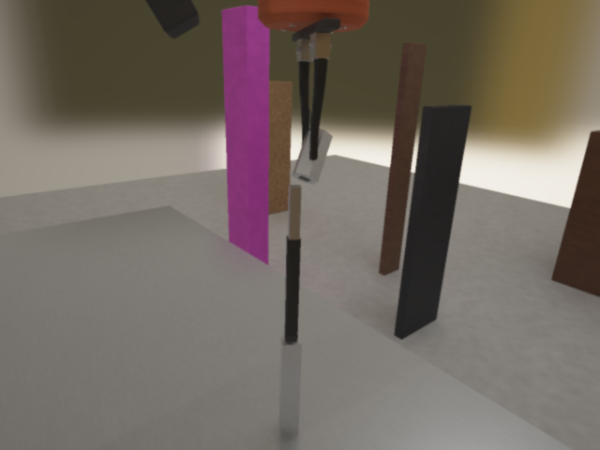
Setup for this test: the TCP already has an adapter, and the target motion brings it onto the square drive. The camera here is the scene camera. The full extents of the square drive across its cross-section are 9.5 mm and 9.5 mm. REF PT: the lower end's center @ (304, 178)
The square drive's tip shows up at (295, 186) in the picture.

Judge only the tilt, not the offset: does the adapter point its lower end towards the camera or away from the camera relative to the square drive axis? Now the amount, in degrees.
Towards, 30 deg
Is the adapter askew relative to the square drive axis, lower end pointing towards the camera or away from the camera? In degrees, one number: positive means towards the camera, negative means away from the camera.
30
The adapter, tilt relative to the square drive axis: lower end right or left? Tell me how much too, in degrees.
Left, 16 deg
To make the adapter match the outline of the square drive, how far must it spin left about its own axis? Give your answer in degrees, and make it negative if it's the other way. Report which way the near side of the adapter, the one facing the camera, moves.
3
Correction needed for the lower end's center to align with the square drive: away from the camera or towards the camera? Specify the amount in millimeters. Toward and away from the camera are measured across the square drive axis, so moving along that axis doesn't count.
Can't tell exactly from this view: somewhere between 6.0 mm towards and 8.0 mm away. I'd look again from closer, or from another side.
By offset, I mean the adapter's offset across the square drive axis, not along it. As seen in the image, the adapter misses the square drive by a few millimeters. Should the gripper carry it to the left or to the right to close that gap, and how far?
To the left, 7.7 mm
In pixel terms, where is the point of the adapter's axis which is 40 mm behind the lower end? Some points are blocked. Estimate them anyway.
(319, 134)
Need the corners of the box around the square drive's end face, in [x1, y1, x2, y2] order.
[288, 184, 301, 187]
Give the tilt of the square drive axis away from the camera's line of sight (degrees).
75 deg
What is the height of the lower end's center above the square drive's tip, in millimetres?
6.1 mm
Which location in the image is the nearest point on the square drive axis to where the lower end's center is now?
(295, 178)
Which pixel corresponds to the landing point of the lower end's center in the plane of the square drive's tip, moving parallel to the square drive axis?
(304, 186)
